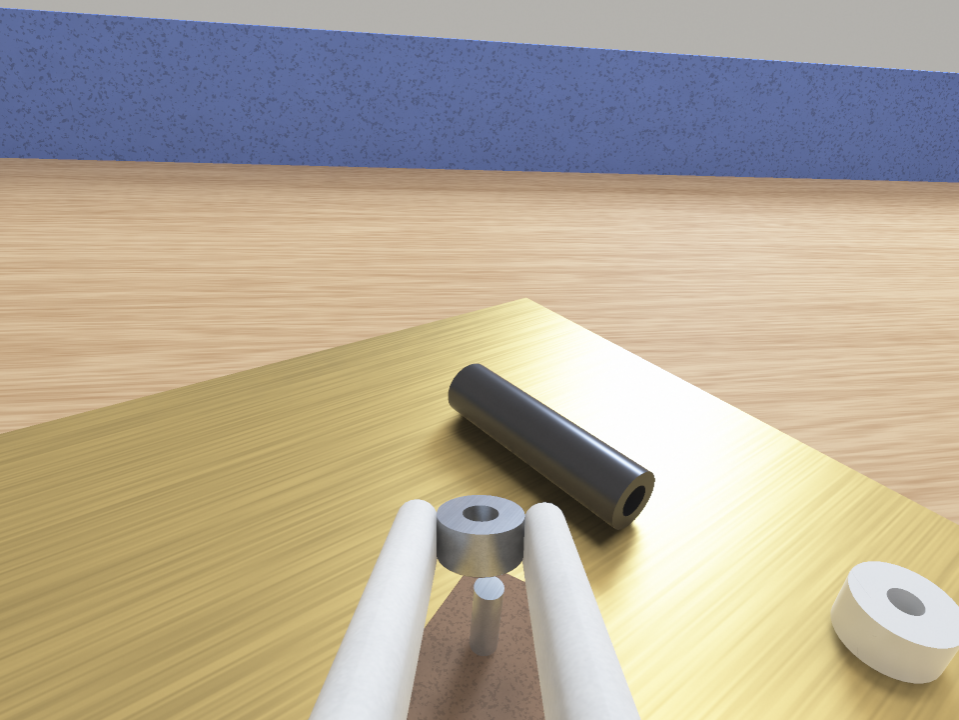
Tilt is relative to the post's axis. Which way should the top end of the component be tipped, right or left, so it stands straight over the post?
It should be tipped right.
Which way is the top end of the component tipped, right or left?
It's tipped left.
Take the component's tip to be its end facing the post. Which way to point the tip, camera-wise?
Away from the camera.
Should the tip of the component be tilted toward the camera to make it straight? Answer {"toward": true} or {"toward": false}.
{"toward": false}
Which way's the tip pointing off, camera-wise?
Toward the camera.
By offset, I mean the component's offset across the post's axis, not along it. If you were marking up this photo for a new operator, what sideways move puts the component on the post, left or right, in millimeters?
Right, 2.6 mm
